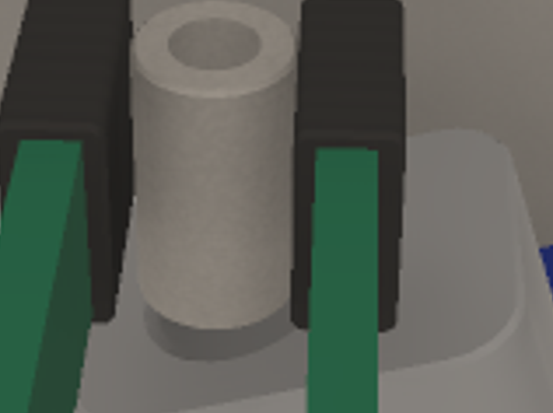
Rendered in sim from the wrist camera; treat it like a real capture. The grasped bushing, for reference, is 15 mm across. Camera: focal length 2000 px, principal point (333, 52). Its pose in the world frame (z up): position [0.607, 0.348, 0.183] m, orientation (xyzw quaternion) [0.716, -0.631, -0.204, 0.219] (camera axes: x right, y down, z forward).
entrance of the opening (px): (236, 291)
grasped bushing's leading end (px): (217, 276)
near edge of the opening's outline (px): (257, 342)
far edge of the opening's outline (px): (216, 243)
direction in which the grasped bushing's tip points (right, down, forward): [-0.02, 0.83, 0.56]
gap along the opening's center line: 2.4 mm
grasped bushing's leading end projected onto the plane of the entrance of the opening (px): (225, 294)
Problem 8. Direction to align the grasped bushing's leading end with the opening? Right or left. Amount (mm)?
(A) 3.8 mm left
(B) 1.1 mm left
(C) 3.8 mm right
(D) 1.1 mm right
D
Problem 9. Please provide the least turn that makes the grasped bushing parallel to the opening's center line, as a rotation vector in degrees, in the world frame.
[0, -1, 17]
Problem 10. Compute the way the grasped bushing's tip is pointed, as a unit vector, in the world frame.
[-1.00, -0.10, 0.01]
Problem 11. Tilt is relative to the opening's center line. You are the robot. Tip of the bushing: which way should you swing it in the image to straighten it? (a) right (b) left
a
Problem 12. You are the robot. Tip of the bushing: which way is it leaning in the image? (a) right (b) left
b
